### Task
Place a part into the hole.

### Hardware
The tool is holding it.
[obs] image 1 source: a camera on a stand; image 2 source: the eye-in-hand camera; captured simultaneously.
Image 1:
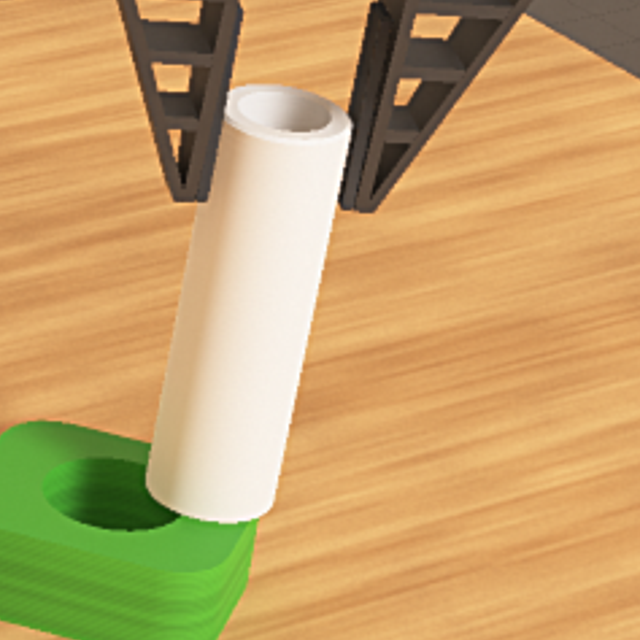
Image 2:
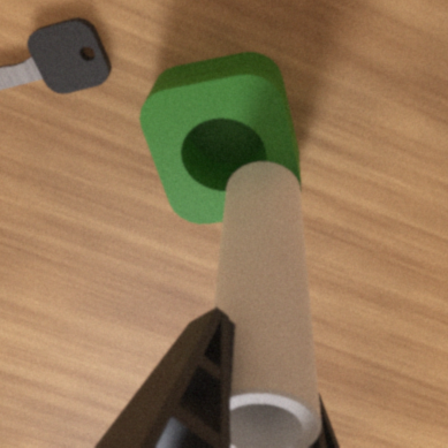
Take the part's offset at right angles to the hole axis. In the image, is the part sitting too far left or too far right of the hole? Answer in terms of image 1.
Right
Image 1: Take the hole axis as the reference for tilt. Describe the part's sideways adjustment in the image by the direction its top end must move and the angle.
Left, 2°
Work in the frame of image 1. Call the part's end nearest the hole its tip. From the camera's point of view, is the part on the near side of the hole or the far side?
The far side.
